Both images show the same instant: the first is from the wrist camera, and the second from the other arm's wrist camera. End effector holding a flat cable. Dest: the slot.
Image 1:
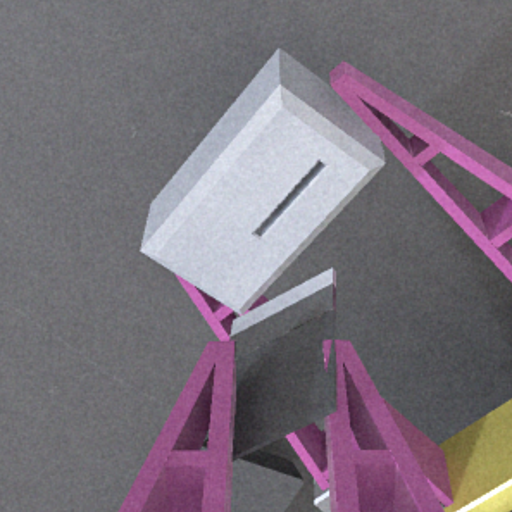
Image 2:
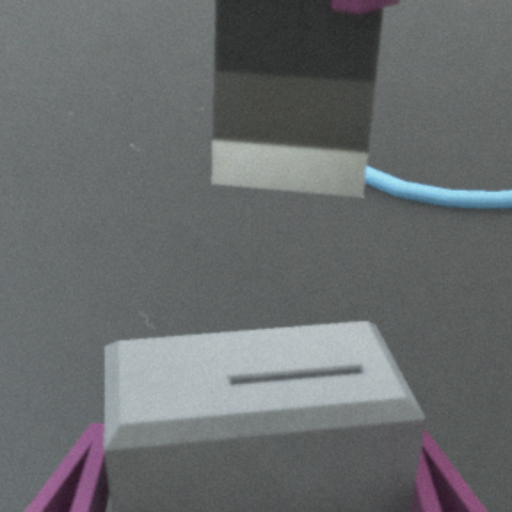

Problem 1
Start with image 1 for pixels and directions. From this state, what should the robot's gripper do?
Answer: Tilt the flat cable's back end 3° right and 7° to the far side, pivoting on its leading end. Turn it 19° counterclockwise, as seen from its back end. Move the flat cable 1.0 mm right and 1.4 mm to the near side. Then guide it straight in.

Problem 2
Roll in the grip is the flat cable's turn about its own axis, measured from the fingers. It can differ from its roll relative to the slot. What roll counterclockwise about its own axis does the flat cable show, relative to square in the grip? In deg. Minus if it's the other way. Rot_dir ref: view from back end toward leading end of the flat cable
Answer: 32
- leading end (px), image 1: (283, 296)
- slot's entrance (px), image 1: (289, 200)
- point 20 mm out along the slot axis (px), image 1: (292, 280)
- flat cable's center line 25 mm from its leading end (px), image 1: (272, 419)
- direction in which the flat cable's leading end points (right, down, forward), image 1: [0.06, -0.40, 0.91]
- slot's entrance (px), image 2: (297, 374)
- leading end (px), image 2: (287, 189)
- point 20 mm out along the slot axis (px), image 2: (304, 201)
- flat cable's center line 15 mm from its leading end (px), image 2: (297, 13)
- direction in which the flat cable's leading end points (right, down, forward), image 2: [-0.04, 0.89, 0.45]
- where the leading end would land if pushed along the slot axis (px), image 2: (281, 376)
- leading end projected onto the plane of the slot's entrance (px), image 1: (282, 209)

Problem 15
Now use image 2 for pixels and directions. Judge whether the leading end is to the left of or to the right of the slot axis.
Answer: left

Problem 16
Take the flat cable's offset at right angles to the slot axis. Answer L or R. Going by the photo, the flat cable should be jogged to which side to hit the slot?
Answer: R
